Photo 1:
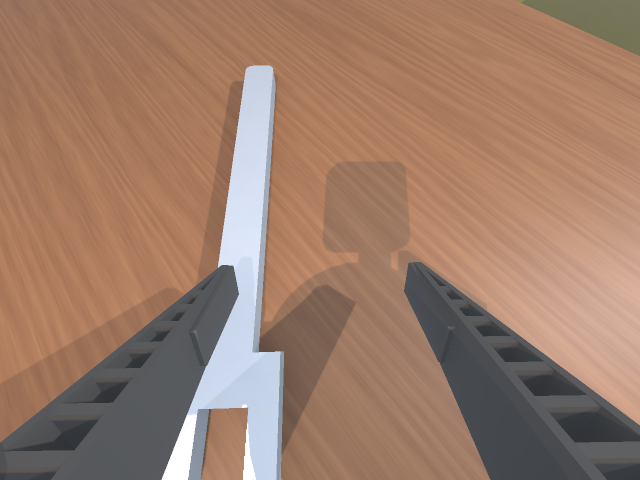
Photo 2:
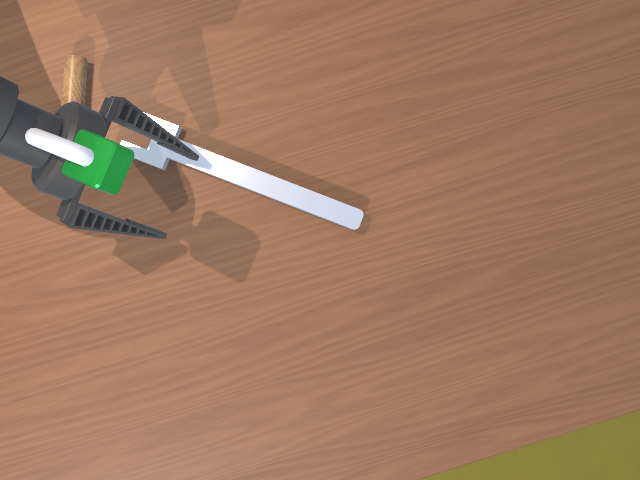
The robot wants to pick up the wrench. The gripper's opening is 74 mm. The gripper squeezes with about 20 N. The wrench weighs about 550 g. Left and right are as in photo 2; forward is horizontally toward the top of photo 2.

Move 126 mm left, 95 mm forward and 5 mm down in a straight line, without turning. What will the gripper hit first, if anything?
The wooden rod
